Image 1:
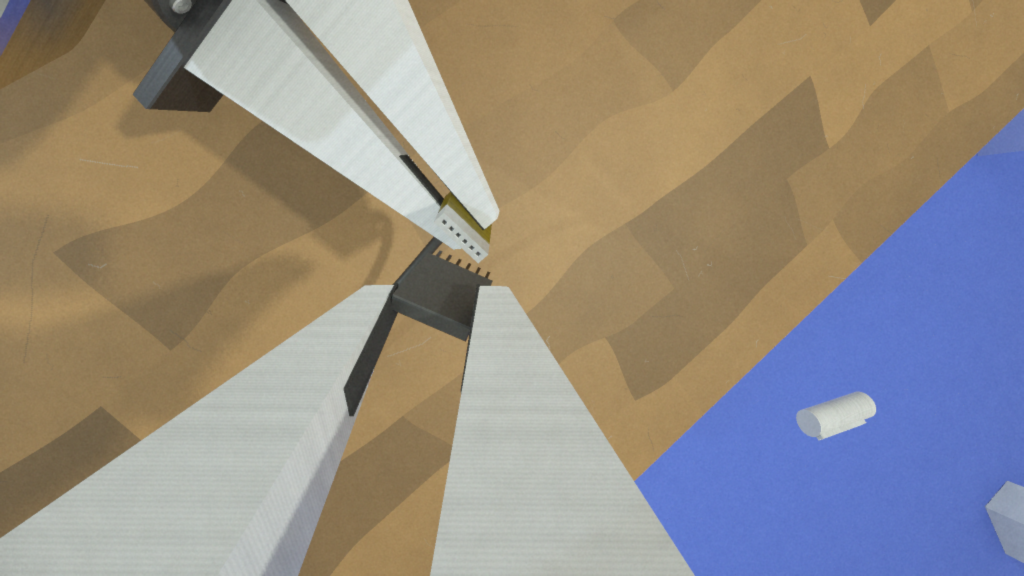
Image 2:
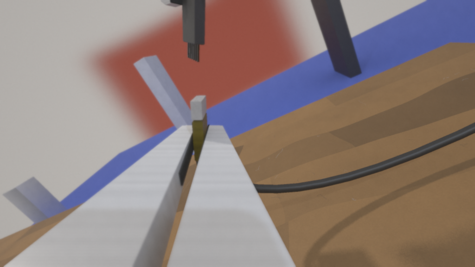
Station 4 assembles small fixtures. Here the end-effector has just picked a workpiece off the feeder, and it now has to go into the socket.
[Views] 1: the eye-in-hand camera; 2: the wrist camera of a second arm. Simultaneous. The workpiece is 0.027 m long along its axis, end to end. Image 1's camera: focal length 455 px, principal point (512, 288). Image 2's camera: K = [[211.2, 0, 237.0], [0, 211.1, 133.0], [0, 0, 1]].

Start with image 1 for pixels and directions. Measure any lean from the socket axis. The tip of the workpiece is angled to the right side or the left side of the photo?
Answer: It is angled to the right side.
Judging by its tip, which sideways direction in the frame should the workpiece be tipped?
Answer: Left
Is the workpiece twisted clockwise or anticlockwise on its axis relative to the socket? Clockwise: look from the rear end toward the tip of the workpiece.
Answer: Anticlockwise
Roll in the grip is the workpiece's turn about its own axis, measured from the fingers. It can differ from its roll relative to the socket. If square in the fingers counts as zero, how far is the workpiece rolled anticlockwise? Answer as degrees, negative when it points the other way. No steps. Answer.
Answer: -22
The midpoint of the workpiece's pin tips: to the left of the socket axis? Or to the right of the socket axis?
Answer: Right
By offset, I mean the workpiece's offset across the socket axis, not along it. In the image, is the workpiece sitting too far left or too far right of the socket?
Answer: Right
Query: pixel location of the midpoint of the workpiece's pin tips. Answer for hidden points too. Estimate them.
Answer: (464, 262)
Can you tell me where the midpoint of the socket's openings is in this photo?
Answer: (461, 238)
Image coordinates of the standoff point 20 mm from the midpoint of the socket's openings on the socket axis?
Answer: (452, 271)
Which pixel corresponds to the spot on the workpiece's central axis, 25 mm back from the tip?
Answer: (433, 312)
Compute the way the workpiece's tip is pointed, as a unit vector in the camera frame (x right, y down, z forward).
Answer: [0.15, -0.44, 0.88]
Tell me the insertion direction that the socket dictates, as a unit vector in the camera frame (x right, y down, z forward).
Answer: [0.00, -0.48, 0.88]
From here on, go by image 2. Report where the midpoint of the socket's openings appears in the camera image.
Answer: (198, 98)
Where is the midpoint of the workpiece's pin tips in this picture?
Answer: (193, 59)
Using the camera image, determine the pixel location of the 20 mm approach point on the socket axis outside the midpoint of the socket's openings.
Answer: (195, 43)
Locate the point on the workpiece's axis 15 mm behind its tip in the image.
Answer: (192, 15)
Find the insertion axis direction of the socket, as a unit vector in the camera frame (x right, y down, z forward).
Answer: [0.01, 0.95, 0.30]
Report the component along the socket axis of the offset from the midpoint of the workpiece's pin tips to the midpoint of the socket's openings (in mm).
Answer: 14 mm
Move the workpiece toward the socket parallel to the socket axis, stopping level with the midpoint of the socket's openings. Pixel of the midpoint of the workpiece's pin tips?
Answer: (195, 97)
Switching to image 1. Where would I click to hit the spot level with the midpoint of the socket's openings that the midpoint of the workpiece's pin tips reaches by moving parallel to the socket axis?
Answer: (469, 239)
